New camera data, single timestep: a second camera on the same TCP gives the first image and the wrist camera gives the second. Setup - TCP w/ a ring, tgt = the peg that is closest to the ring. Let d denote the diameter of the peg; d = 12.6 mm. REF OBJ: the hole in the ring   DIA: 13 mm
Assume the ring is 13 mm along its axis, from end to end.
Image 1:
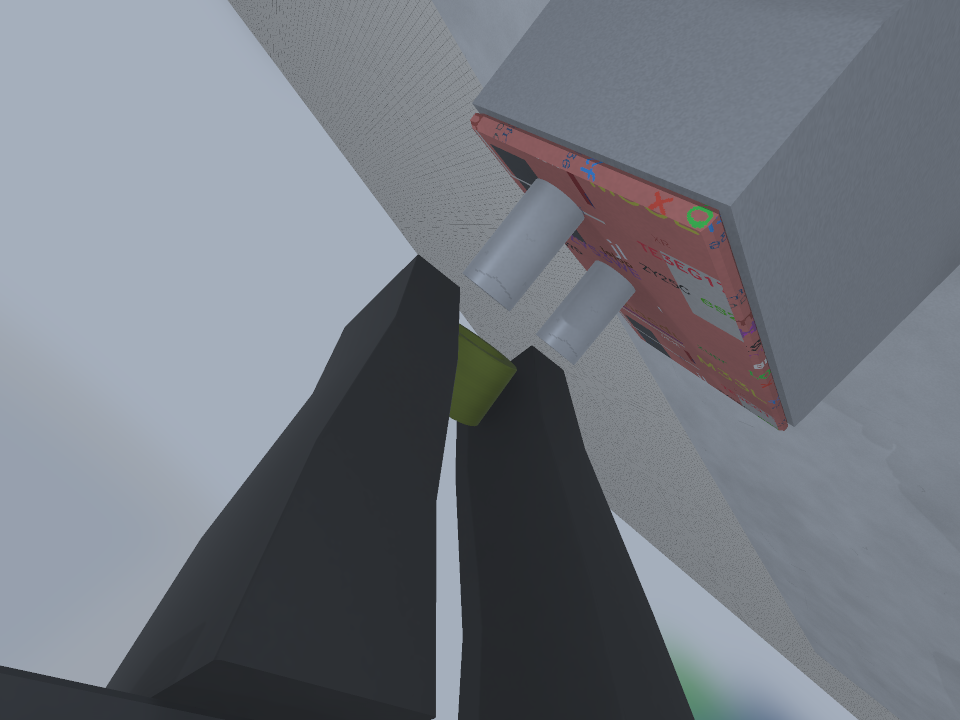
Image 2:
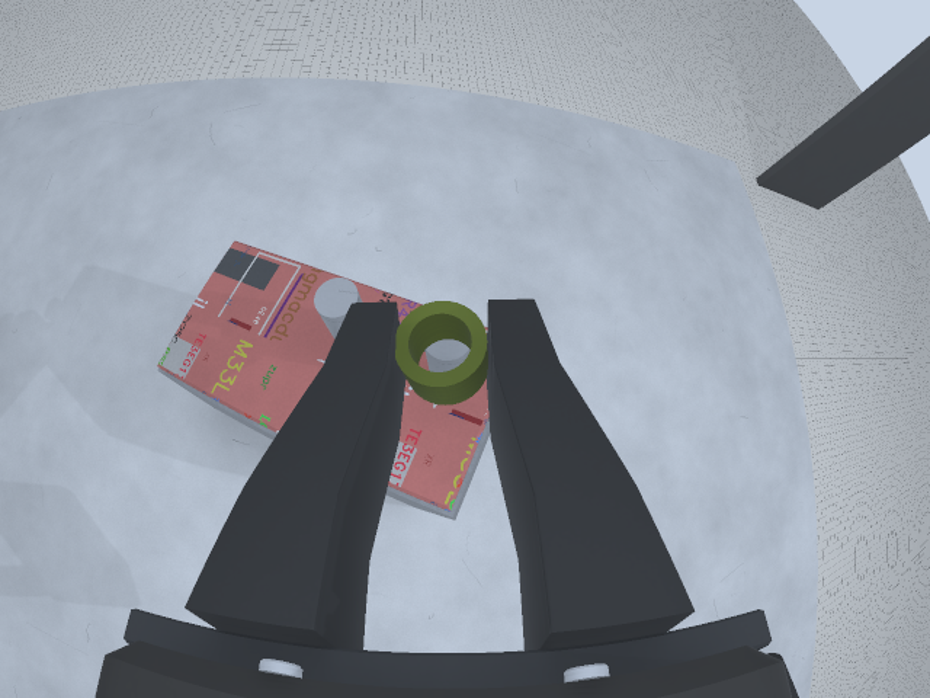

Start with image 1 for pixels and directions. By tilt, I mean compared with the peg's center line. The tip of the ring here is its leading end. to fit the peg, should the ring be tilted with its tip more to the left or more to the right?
right
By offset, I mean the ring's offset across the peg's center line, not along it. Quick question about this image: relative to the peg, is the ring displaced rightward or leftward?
It's displaced rightward.
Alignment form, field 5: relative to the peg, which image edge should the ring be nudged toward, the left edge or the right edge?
Left edge
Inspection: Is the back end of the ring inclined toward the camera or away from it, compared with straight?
The back end is inclined 2° away from the camera.
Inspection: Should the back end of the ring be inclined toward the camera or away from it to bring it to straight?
The back end should be inclined 2° toward the camera.
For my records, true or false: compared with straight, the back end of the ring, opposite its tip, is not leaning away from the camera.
False
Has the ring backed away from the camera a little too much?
No
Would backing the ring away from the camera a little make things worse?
No
